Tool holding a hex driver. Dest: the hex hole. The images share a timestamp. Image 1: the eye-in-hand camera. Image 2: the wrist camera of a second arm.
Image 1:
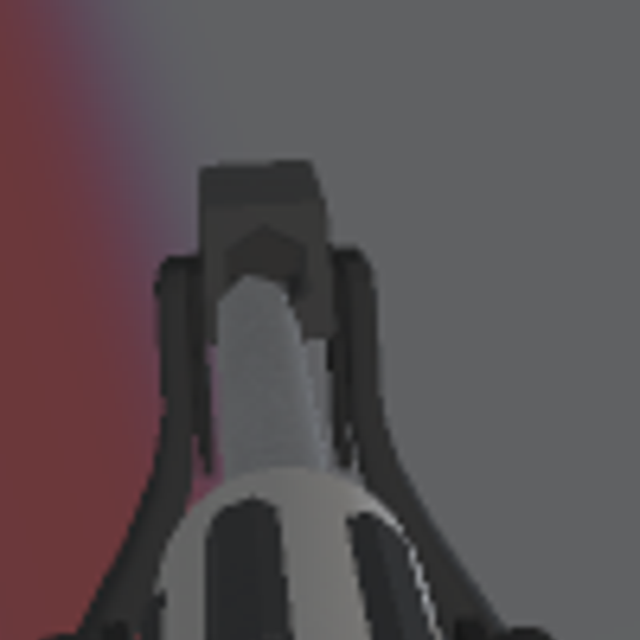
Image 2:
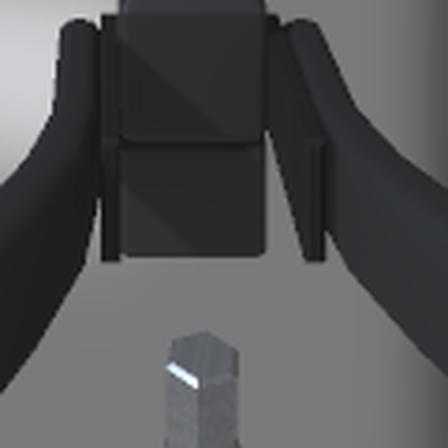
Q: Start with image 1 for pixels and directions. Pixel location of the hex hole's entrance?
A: x=266, y=272
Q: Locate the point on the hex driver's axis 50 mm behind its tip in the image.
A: x=275, y=480
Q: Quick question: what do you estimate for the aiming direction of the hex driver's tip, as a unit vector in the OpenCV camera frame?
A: [0.04, -0.03, 1.00]
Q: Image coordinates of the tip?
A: x=256, y=311
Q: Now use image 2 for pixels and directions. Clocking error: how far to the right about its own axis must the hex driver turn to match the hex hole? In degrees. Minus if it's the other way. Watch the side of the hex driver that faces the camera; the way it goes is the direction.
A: 12
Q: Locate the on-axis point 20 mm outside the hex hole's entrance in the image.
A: x=186, y=396
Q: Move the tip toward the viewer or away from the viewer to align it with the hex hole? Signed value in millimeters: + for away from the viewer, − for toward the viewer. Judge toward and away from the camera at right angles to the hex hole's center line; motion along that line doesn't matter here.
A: 0.1
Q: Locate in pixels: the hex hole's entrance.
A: x=187, y=208
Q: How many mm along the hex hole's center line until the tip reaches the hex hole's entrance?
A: 15.4 mm
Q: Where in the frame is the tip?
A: x=202, y=355
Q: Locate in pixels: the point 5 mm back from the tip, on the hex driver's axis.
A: x=202, y=402
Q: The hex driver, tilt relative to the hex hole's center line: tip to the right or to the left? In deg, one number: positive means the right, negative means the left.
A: 0
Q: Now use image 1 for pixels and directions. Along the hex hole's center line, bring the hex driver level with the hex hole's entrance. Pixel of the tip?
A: x=251, y=275
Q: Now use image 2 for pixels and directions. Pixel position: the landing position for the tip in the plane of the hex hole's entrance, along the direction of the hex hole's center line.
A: x=203, y=209
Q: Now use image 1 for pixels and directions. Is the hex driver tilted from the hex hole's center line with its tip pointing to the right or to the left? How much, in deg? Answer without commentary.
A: 0°
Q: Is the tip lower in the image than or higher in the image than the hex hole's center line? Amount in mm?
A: Lower, 0.3 mm
